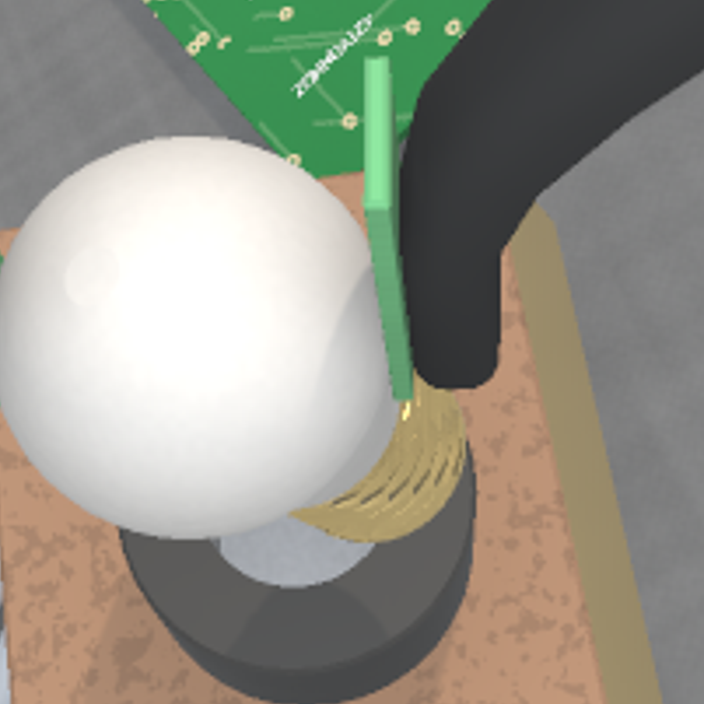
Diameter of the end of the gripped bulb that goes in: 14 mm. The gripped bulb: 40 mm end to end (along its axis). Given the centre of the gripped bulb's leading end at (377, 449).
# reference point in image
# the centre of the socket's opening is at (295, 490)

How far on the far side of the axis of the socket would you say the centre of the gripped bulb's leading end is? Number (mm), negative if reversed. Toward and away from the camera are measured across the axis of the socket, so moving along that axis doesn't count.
-2.3
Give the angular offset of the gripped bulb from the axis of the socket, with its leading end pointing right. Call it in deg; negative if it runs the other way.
+20
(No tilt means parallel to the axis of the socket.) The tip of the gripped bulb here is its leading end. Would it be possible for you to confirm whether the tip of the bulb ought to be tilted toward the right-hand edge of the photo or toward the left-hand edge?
It ought to be tilted toward the left-hand edge.
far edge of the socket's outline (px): (278, 400)
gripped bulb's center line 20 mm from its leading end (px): (257, 376)
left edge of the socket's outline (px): (200, 510)
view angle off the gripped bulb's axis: 25°
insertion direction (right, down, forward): [0.05, 0.38, 0.92]
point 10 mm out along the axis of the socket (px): (284, 453)
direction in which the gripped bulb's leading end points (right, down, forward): [0.38, 0.31, 0.88]
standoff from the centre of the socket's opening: 13.9 mm
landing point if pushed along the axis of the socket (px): (383, 500)
